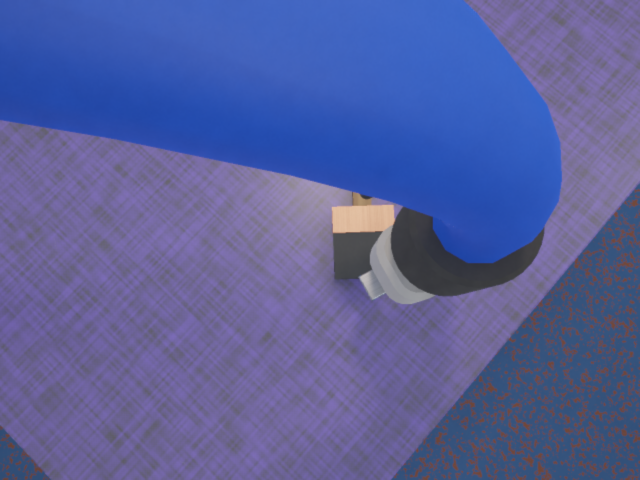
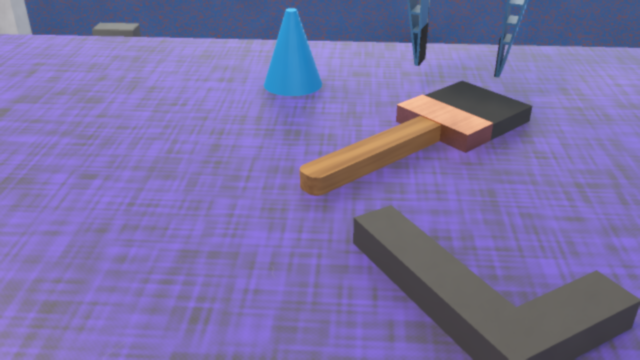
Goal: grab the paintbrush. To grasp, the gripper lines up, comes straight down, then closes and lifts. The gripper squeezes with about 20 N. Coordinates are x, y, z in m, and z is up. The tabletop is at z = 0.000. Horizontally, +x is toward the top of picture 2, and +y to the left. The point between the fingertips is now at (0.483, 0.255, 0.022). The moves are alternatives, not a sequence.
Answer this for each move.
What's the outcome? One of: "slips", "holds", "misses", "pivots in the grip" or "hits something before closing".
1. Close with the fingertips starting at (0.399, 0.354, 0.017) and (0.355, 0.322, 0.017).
misses
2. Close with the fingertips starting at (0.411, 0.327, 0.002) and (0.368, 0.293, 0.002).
holds
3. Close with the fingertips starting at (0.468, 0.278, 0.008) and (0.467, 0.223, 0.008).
slips
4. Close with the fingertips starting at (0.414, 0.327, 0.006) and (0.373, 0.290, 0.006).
holds
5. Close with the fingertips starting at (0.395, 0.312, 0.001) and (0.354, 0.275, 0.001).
hits something before closing
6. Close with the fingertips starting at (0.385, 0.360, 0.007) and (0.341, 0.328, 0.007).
holds
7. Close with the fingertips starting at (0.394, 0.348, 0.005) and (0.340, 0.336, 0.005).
holds
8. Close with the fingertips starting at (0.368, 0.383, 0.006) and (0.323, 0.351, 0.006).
holds
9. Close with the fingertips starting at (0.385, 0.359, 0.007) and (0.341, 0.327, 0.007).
holds
